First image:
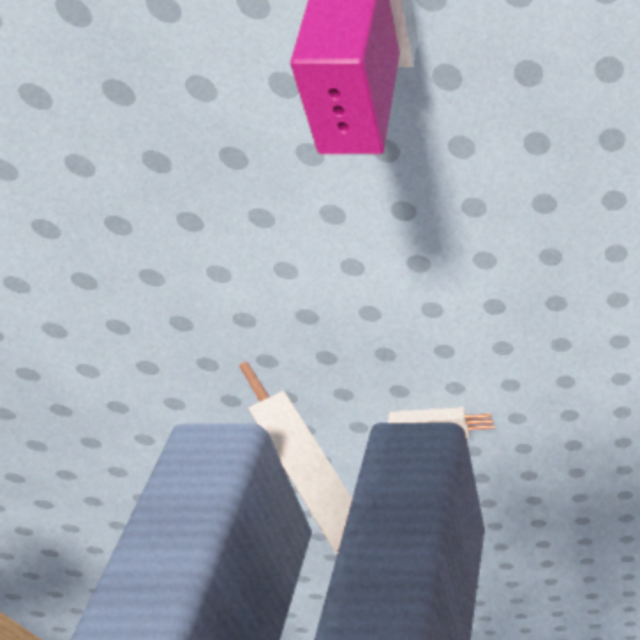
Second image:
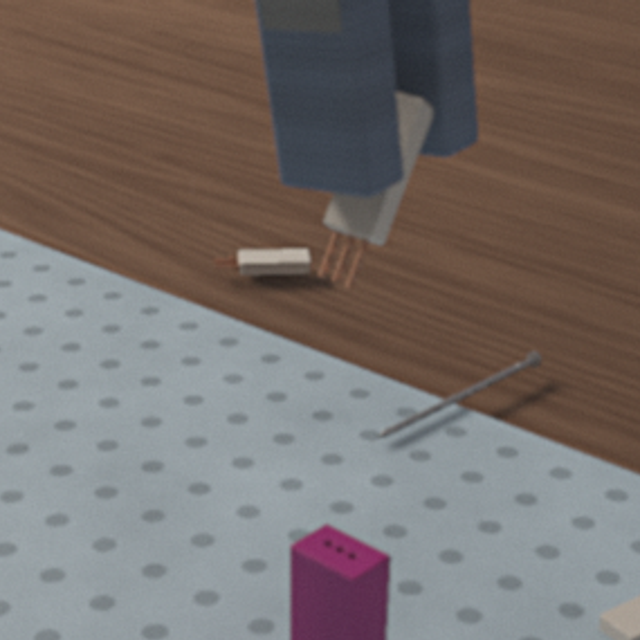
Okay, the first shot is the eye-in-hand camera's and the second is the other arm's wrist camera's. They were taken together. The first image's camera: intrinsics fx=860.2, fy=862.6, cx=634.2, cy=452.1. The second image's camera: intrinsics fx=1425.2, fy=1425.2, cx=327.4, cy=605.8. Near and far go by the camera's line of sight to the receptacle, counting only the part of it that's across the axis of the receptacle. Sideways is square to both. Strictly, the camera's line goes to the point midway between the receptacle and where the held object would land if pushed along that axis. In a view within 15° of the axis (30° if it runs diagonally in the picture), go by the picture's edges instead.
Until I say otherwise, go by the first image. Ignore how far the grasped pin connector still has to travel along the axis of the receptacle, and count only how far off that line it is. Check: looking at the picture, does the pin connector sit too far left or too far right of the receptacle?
Too far left
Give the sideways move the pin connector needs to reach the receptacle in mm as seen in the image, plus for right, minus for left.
+2.5 mm
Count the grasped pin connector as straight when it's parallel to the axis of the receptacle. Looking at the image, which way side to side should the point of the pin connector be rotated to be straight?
Right
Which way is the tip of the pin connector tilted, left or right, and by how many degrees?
Left, 28.9 degrees
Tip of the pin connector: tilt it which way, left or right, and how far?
28.9° to the right
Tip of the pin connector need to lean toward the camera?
Yes
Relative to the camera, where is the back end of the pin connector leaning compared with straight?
Toward the camera
